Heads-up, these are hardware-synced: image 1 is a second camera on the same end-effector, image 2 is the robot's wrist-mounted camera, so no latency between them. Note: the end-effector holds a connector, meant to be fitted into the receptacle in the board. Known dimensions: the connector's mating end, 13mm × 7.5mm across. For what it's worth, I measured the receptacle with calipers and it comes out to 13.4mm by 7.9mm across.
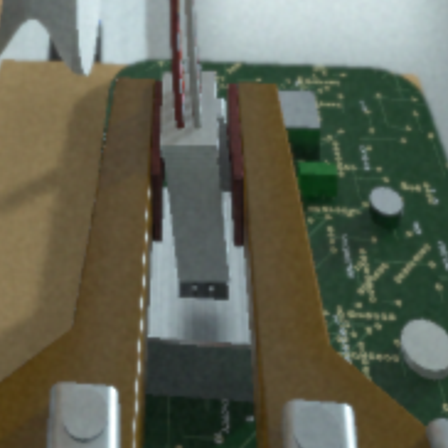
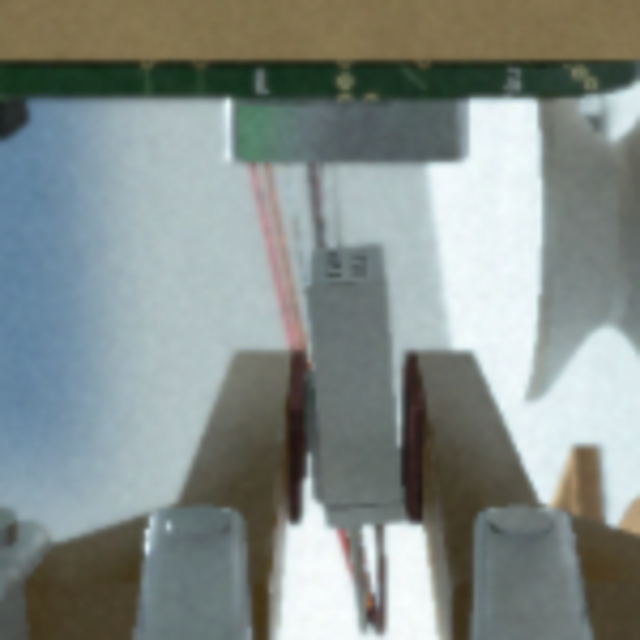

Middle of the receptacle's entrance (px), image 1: (202, 258)
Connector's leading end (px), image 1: (203, 243)
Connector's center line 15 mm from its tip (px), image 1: (194, 160)
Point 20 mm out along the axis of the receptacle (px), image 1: (201, 157)
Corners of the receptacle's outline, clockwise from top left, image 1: (178, 220), (225, 223), (229, 300), (177, 297)
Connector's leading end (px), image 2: (346, 262)
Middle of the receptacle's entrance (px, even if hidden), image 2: (347, 139)
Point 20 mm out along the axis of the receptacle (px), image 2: (347, 338)
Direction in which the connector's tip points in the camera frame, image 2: [-0.08, -0.92, -0.37]
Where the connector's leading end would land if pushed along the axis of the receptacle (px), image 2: (346, 151)
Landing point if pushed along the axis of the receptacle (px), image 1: (204, 297)

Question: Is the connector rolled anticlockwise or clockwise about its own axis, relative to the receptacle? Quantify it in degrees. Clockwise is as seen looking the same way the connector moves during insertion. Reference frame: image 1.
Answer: 0.0 degrees

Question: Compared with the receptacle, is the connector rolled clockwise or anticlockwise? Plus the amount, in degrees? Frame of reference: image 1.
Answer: 0.0 degrees

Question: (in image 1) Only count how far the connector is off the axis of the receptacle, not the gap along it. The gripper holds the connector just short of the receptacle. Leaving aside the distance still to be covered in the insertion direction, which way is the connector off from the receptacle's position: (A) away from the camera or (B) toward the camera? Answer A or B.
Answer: B

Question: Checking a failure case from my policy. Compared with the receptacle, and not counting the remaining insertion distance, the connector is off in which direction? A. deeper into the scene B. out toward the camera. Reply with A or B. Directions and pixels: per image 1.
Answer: B

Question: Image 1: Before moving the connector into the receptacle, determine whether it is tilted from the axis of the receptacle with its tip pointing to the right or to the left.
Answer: Right

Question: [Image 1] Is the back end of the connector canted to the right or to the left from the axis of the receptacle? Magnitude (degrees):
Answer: 4.5 degrees left

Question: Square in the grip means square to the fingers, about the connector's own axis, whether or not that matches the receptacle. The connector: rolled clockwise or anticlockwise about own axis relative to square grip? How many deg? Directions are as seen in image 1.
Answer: 0.1 degrees clockwise

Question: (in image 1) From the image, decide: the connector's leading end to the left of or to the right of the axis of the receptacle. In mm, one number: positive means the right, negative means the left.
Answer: 0

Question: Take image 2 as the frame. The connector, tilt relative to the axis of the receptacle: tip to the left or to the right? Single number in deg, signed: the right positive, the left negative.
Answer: -4.5

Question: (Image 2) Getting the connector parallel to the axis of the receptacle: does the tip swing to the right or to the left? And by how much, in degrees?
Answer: 4.5 degrees right
